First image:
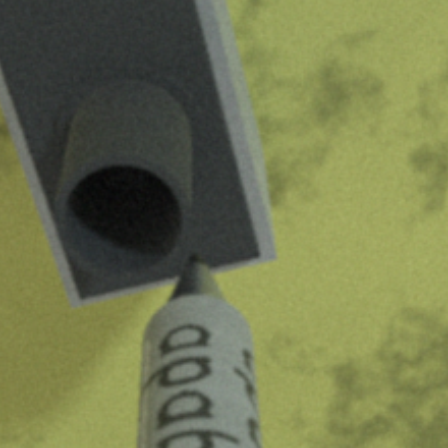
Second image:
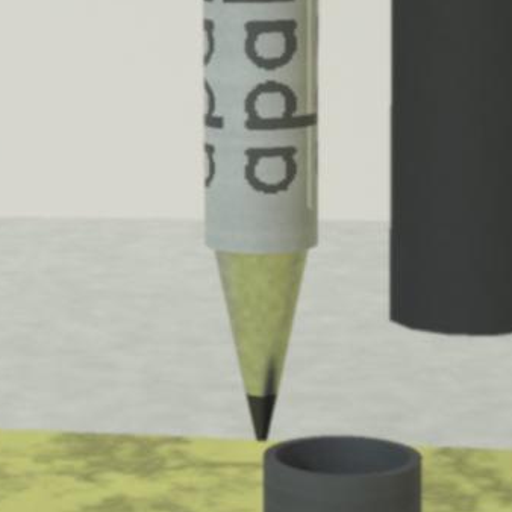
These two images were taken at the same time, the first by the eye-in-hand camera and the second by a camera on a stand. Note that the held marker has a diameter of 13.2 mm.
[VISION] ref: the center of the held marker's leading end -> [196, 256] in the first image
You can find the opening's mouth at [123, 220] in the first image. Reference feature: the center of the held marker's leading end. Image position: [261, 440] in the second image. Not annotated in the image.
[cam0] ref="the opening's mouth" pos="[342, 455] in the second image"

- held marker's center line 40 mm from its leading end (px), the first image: [198, 416]
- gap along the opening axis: 0 mm
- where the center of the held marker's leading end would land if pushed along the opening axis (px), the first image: [196, 256]
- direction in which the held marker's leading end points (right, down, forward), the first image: [-0.01, -0.53, 0.85]
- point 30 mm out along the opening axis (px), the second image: [343, 202]
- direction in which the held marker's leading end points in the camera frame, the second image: [0.04, 0.98, 0.19]

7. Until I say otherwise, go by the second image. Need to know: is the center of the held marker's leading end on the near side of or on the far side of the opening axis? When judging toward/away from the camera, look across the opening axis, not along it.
far side
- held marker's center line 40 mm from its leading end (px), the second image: [260, 109]
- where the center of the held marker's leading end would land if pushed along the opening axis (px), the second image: [261, 441]

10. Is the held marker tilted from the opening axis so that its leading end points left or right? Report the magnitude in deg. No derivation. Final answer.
0°
